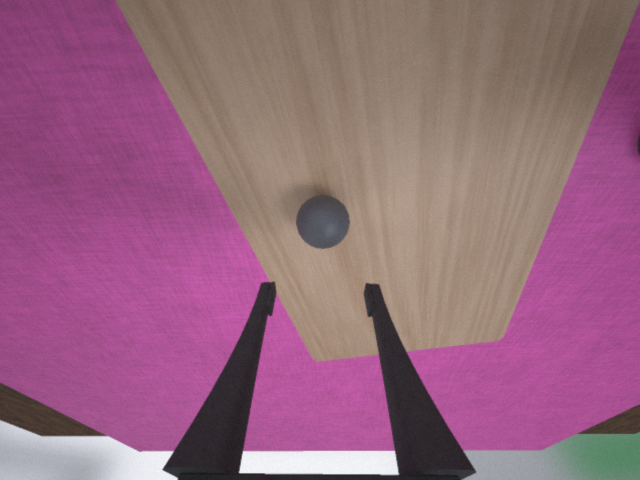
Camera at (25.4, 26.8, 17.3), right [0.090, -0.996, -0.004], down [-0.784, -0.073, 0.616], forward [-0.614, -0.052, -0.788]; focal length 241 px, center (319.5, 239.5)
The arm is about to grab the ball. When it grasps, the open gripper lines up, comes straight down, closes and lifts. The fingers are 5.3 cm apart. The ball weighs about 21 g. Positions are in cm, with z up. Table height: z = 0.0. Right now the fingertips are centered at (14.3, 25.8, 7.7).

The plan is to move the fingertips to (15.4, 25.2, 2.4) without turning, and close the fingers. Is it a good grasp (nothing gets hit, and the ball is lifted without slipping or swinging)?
Yes.

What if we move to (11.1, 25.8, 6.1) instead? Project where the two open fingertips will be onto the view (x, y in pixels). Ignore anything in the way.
(280, 299) and (352, 300)

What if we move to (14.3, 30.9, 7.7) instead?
(189, 281) and (280, 282)

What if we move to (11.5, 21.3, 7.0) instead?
(342, 310) and (417, 311)
